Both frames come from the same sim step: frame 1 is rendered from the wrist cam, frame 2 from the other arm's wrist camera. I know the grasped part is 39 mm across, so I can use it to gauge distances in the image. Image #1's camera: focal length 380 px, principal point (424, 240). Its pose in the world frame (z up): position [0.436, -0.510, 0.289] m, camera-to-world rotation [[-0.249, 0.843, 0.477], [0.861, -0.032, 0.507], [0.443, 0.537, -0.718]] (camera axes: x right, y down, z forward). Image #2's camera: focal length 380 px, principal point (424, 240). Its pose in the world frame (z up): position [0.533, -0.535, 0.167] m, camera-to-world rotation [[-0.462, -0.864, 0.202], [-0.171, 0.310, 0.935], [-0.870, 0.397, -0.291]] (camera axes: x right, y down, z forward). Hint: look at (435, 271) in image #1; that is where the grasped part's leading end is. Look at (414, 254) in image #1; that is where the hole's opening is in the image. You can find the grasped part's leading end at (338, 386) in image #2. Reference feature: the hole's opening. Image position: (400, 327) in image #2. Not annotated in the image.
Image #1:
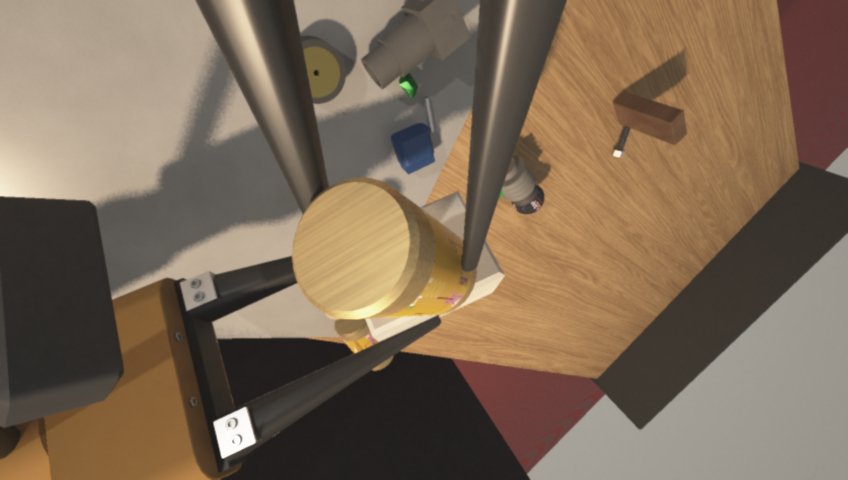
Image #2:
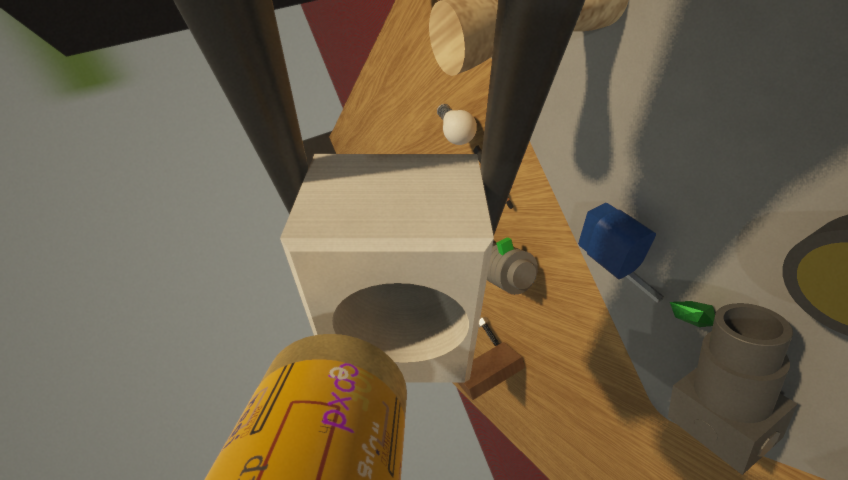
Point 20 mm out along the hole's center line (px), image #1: (412, 241)
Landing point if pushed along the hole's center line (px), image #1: (435, 280)
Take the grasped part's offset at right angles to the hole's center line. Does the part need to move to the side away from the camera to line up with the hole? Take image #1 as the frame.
Yes
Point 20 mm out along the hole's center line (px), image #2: (397, 390)
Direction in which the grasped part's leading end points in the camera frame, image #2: [0.02, -0.38, 0.93]
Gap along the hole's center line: 1.71 cm
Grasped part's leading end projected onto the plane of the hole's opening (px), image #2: (347, 334)
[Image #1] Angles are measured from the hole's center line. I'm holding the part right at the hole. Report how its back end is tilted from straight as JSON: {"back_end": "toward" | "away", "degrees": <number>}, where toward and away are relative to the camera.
{"back_end": "toward", "degrees": 9}
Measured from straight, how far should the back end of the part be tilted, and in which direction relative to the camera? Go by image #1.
9°, away from the camera
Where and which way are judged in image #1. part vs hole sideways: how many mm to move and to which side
10.2 mm, left
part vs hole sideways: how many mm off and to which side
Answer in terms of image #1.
10.2 mm, right
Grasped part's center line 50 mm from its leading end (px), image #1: (392, 258)
